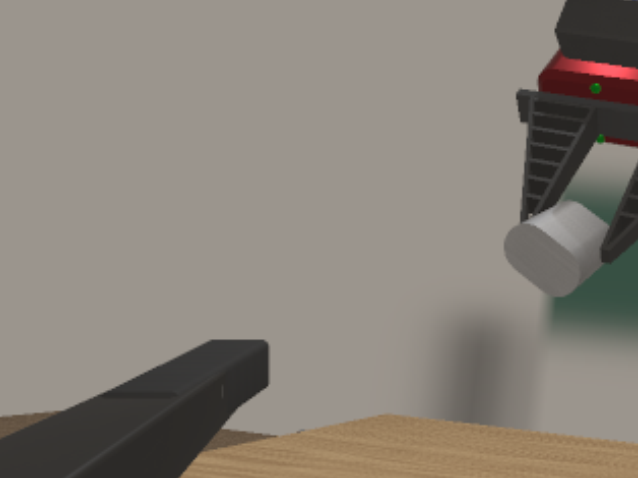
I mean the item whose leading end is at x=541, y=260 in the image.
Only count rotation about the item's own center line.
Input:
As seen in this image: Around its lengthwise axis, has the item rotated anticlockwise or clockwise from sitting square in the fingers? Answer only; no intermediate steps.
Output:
Clockwise
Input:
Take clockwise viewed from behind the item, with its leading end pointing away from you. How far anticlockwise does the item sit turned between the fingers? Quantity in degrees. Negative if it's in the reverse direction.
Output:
27
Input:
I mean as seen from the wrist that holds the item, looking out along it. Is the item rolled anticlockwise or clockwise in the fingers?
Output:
Anticlockwise
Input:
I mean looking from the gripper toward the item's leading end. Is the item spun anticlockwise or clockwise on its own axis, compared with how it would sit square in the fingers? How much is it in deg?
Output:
Anticlockwise, 27°
